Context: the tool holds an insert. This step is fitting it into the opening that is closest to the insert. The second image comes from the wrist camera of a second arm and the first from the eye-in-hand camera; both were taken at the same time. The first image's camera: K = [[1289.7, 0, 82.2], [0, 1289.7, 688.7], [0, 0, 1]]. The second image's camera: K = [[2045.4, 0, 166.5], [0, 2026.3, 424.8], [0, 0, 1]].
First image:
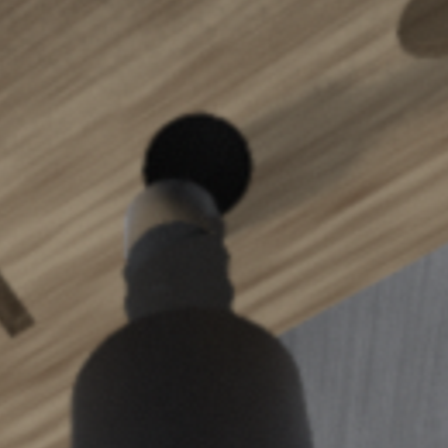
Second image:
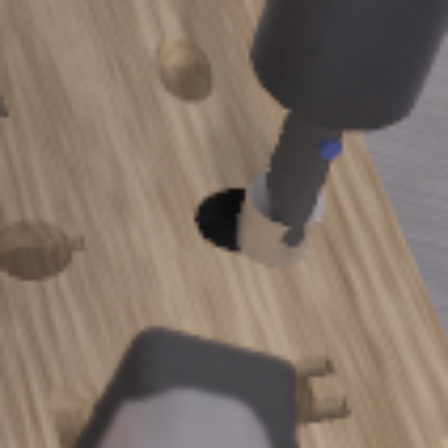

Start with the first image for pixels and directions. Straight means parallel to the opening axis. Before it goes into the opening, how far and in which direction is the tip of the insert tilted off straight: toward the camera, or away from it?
7.8° toward the camera

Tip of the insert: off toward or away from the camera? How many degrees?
Toward, 7.8°

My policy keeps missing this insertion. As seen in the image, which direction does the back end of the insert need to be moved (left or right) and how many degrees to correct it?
Left, 2.6 degrees

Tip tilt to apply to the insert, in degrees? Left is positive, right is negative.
-2.6°

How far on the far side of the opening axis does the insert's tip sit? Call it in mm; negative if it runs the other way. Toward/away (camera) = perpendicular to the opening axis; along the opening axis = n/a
5.3

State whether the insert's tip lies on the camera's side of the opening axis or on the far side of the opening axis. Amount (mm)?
5.3 mm to the far side
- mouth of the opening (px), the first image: (197, 169)
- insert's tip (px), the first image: (171, 222)
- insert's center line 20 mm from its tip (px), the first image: (179, 327)
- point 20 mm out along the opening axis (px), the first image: (199, 247)
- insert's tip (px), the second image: (270, 240)
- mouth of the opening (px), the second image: (238, 220)
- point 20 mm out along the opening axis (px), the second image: (252, 118)
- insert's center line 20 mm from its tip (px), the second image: (308, 140)
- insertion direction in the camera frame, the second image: [-0.06, 0.59, 0.80]
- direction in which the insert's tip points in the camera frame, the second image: [-0.21, 0.59, 0.78]
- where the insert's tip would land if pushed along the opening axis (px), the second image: (270, 244)
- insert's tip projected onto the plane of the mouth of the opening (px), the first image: (171, 218)
